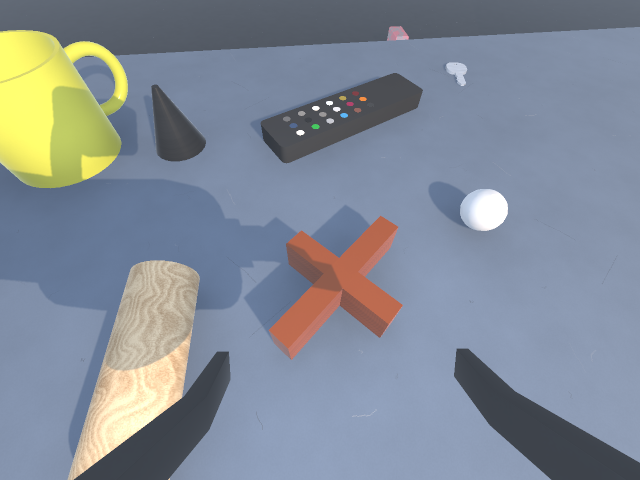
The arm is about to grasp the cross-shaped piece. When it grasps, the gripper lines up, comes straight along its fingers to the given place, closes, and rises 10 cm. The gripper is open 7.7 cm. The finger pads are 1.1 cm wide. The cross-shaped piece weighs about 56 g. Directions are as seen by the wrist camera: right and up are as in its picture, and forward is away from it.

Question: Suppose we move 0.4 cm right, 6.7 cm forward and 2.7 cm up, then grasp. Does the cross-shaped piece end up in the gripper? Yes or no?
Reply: No

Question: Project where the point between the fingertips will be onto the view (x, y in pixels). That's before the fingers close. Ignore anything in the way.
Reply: (340, 266)

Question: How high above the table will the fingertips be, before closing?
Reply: 3.5 cm
